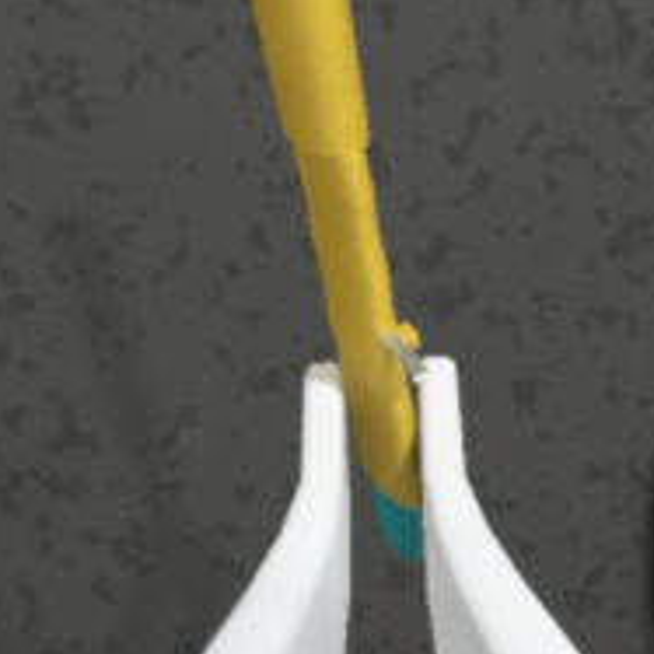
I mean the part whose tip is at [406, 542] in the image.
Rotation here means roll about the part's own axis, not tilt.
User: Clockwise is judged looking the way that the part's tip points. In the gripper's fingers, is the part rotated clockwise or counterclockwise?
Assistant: counterclockwise
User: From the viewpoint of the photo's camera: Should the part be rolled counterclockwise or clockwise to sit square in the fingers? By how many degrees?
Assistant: clockwise, 21.9 deg
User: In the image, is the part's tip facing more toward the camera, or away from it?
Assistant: away
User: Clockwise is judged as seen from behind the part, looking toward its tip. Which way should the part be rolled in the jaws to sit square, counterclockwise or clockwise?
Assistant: clockwise
